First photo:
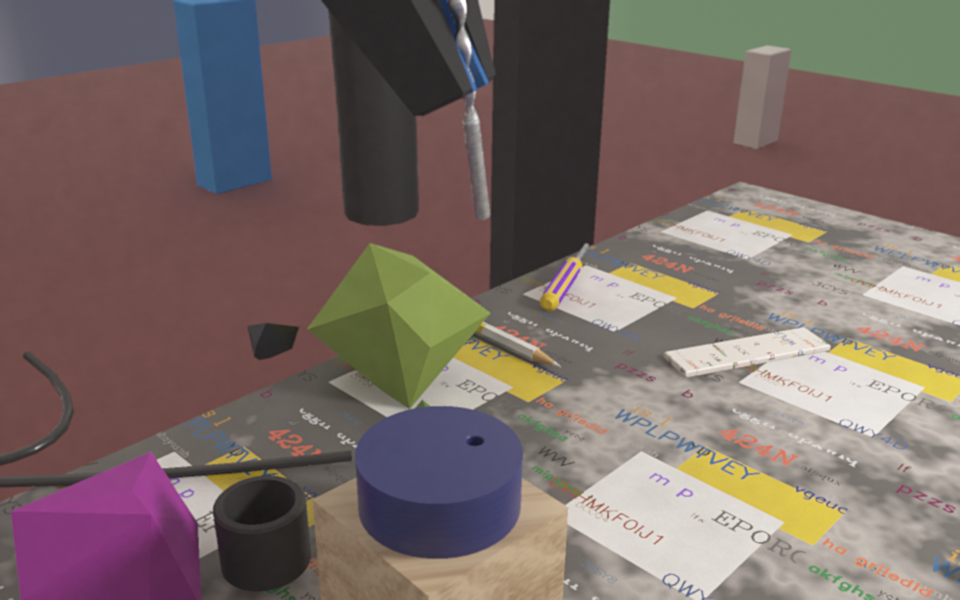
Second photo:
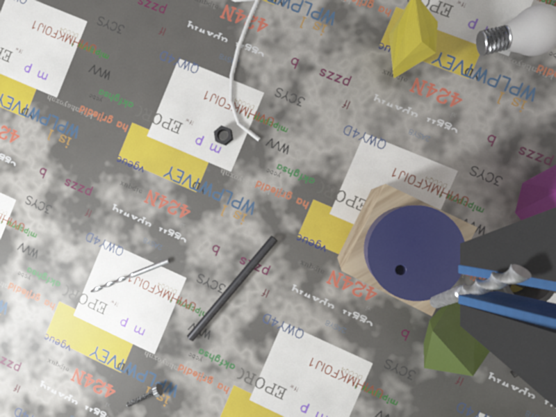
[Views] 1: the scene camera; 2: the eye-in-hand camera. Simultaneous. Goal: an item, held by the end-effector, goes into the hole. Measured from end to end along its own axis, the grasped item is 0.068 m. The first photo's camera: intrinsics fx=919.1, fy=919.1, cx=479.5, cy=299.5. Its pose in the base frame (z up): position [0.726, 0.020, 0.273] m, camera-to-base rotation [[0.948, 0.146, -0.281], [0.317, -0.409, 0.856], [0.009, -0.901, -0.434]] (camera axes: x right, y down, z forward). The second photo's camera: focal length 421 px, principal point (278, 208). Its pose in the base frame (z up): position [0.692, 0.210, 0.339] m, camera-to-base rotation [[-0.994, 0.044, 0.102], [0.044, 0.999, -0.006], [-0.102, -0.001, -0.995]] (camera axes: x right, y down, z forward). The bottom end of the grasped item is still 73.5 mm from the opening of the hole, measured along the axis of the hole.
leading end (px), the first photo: (482, 216)
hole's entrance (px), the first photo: (474, 440)
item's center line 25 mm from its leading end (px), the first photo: (472, 138)
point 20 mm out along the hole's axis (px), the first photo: (475, 384)
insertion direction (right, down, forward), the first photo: [-0.01, 0.90, 0.43]
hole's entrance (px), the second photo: (400, 270)
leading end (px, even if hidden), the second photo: (435, 302)
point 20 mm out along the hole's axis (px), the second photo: (408, 276)
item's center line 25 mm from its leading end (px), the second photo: (457, 294)
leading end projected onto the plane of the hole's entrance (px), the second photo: (398, 271)
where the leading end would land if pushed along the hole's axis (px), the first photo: (479, 440)
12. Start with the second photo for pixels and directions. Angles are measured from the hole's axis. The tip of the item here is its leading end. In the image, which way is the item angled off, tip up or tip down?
Tip down
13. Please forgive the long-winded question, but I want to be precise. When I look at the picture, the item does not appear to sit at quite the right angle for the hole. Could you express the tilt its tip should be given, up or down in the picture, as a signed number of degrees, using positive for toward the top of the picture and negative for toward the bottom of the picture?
+18°
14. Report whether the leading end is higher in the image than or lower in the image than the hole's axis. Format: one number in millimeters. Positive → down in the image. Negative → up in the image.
+1
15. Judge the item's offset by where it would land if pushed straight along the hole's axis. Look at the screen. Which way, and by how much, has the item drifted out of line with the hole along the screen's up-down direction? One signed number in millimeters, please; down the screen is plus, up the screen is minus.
+1 mm
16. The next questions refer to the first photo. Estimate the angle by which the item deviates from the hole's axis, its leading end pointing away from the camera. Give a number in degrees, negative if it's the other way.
+17
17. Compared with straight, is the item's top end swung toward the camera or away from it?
The top end is swung toward the camera.
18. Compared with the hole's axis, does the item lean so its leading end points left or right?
right
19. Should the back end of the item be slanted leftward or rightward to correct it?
It should be slanted rightward.
